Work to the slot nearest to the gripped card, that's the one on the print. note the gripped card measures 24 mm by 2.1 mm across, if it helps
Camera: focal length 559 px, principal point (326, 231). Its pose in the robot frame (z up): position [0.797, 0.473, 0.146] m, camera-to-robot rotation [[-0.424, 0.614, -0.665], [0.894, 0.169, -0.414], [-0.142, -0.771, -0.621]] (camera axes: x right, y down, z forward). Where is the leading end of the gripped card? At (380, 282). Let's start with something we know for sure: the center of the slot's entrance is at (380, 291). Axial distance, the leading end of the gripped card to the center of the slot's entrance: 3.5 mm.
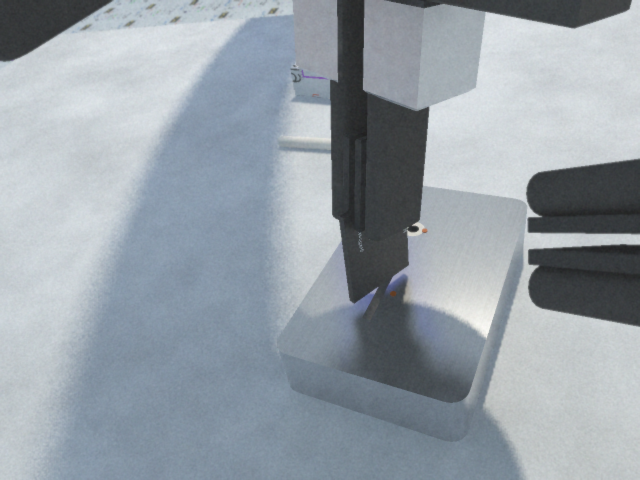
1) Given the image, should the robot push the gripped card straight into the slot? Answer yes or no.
No. Tilt the gripped card's top 2° nearer to the camera, pivoting on its leading end. Turn it 24° anticlockwise, as seen from its top. Then guide it straight in.
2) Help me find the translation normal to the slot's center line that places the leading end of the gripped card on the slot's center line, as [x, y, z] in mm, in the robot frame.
[0.2, 0.0, 0.0]
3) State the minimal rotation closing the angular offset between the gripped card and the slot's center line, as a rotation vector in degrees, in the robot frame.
[0, 2, 0]
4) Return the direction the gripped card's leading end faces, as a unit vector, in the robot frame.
[0.04, 0.00, -1.00]
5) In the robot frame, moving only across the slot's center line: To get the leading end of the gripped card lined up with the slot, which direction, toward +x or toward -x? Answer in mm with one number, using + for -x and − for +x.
-0.2
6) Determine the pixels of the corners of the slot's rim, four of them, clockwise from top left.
(390, 265), (398, 266), (370, 320), (361, 318)
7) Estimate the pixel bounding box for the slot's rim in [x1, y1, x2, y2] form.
[361, 265, 398, 320]
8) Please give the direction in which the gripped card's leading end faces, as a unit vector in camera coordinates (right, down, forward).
[0.12, 0.80, 0.59]
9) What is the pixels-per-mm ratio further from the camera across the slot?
2.2
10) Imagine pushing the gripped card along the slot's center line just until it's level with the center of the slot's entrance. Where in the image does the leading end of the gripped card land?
(381, 290)
